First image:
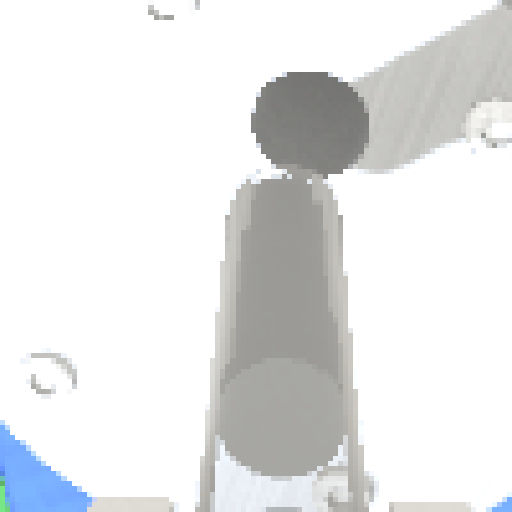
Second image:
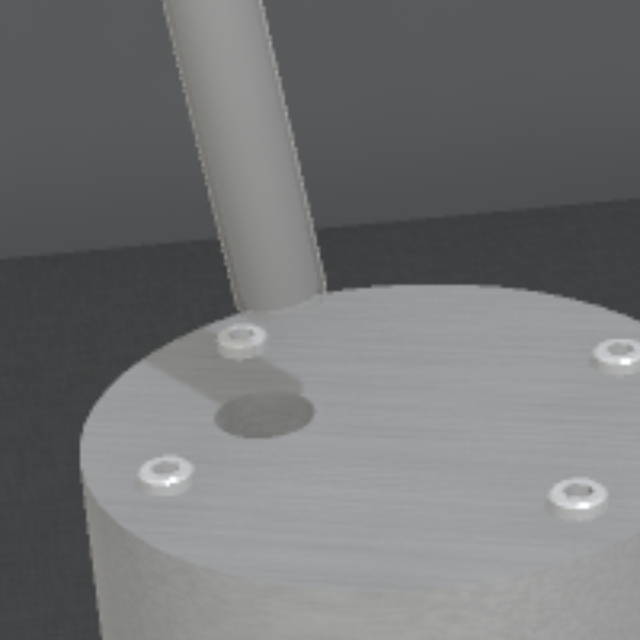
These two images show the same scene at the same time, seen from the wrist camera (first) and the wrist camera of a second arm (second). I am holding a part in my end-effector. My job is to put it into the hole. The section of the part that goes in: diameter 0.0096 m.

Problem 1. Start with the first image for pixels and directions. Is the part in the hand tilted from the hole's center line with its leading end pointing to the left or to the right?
Left
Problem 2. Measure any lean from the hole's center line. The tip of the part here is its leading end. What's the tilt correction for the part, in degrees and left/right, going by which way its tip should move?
7° right
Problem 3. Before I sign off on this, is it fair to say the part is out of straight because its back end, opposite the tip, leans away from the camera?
No
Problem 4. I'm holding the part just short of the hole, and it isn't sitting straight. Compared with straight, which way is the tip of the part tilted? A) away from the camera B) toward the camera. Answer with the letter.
A
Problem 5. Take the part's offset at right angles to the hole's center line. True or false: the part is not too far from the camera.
False
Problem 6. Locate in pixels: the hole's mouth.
[309, 124]
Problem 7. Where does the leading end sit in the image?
[284, 215]
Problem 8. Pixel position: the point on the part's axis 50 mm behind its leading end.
[281, 496]
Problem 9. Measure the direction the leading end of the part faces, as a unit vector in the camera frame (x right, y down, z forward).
[0.02, -0.28, 0.96]
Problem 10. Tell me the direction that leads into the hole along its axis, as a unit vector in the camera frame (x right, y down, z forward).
[0.20, -0.41, 0.89]
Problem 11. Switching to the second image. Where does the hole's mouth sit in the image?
[264, 414]
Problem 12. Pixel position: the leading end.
[283, 306]
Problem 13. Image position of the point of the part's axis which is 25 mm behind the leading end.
[228, 72]
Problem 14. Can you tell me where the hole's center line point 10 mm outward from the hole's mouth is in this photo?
[257, 330]
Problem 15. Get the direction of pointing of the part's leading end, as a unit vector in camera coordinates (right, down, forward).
[0.24, 0.90, 0.36]
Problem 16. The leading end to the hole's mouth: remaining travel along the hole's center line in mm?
12 mm
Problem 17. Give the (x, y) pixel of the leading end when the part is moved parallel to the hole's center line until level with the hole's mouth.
[291, 412]
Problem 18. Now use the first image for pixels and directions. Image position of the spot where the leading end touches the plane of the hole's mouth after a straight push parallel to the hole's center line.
[308, 154]
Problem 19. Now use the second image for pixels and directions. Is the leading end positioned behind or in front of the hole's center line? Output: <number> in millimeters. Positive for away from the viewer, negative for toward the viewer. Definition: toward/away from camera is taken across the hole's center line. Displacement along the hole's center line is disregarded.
0
